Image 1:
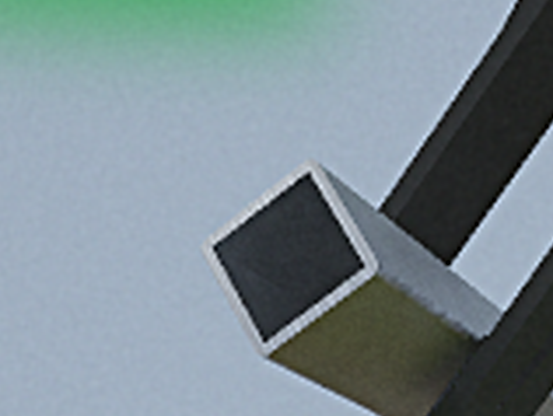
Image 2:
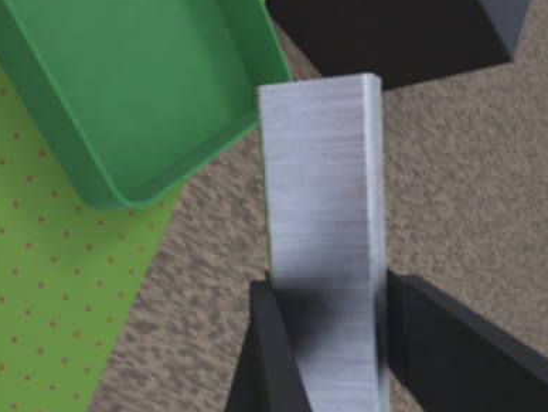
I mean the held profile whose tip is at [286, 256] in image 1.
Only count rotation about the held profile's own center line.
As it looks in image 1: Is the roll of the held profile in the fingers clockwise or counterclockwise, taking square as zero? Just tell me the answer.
Clockwise
